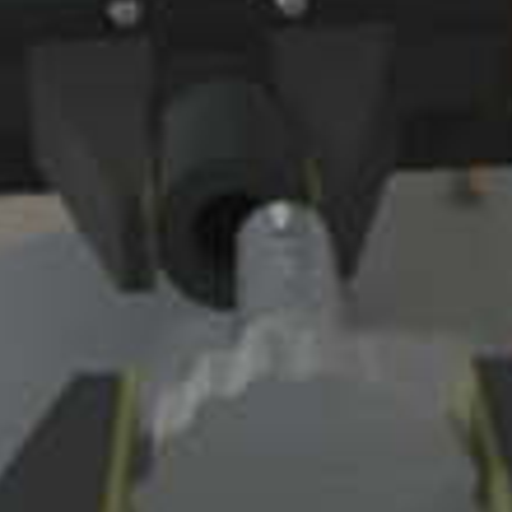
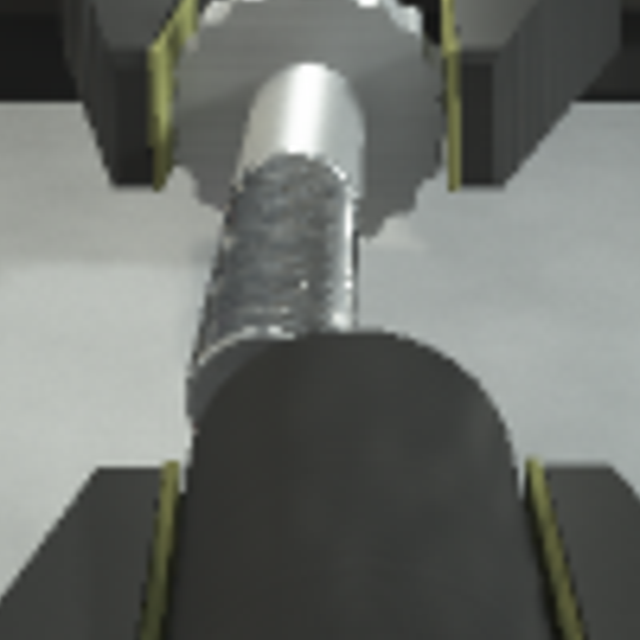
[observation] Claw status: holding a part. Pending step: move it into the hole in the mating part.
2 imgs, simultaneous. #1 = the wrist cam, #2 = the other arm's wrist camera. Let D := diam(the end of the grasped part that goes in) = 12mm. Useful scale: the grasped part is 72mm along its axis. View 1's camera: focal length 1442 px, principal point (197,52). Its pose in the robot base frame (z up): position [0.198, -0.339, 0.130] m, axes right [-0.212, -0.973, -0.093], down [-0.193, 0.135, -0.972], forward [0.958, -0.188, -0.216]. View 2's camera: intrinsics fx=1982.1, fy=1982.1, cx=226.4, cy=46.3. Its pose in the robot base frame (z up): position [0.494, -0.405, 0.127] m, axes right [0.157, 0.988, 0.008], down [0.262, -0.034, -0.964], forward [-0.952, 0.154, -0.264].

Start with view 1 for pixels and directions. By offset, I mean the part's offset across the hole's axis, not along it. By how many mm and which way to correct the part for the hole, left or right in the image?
6 mm left
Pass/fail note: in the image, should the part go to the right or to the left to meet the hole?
To the left
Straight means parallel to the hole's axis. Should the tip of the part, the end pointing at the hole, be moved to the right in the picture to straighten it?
No
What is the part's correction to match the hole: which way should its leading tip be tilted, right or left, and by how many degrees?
Left, 3 degrees
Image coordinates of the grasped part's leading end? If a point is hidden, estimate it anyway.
(283,245)
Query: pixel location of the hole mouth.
(235,234)
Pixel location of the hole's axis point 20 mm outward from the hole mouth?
(242,286)
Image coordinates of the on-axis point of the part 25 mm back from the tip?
(289,318)
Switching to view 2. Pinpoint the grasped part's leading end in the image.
(265,406)
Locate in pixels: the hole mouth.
(350,478)
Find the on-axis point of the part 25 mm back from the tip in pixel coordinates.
(285,267)
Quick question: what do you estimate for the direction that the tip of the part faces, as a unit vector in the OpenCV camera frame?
[-0.09, 0.29, -0.95]
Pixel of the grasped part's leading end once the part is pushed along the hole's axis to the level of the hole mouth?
(263,466)
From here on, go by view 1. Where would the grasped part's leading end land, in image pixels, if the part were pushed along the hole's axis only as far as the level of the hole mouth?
(278,225)
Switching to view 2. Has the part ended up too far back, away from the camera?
No
